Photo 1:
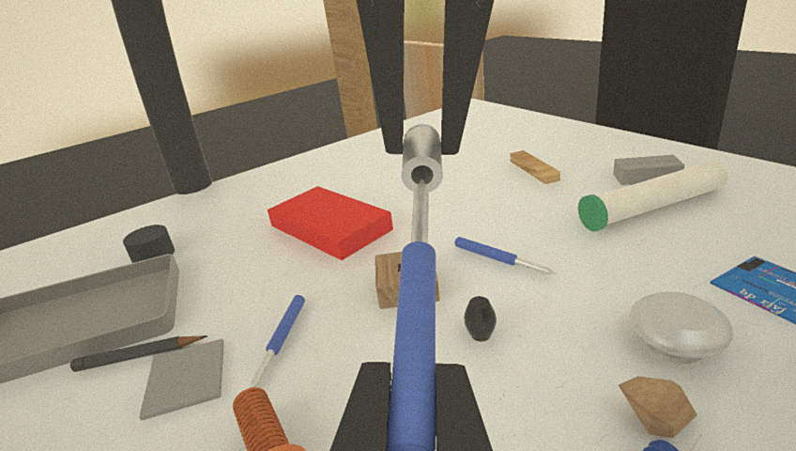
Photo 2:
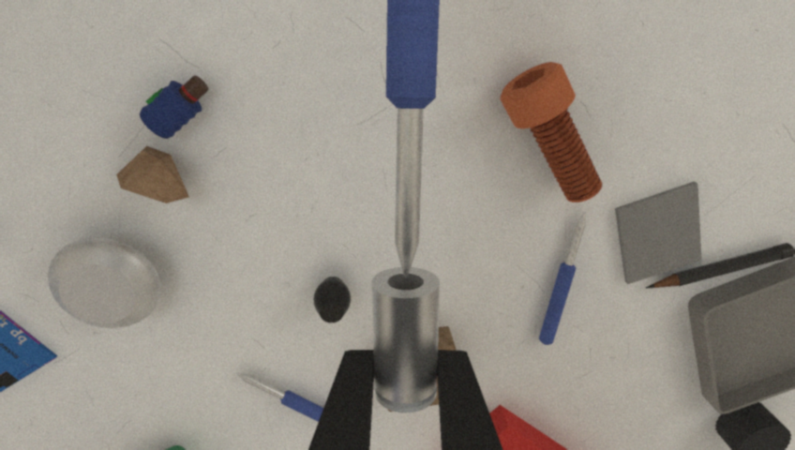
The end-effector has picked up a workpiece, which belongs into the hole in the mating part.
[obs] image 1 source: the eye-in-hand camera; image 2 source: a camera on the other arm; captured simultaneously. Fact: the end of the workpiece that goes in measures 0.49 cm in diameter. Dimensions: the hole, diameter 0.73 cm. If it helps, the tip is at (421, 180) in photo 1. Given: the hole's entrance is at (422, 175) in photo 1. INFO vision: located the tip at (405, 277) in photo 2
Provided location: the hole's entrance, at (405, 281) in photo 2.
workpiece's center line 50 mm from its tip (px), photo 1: (417, 295)
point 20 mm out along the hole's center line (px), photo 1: (422, 208)
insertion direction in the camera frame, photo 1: [0.04, -0.56, 0.83]
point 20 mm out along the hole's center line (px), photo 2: (405, 184)
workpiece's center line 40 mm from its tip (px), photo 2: (411, 68)
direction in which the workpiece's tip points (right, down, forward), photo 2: [-0.02, 0.97, 0.25]
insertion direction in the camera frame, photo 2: [0.01, 0.94, 0.35]
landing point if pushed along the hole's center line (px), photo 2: (405, 277)
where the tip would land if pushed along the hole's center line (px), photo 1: (421, 179)
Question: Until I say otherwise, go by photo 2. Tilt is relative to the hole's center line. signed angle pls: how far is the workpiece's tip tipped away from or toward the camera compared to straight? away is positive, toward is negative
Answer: -5.8°
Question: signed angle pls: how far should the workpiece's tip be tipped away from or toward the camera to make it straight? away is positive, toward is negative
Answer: +5.8°
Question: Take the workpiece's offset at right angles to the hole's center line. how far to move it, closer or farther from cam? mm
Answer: closer, 2 mm
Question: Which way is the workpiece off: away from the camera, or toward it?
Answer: away
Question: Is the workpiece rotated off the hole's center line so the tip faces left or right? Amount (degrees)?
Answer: left, 1.4 degrees
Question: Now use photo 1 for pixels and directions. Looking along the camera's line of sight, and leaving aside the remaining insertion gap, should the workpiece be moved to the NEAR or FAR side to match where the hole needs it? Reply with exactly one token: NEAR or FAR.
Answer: NEAR
